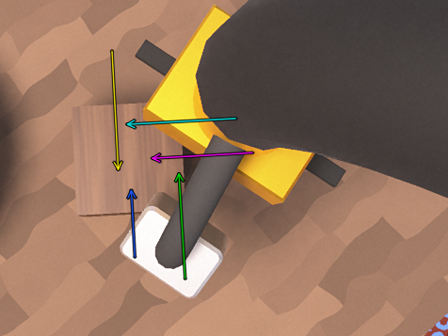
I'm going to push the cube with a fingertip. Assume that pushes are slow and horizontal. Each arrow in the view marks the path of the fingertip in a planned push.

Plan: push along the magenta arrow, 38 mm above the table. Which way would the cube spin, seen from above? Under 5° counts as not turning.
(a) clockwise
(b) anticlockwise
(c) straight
c
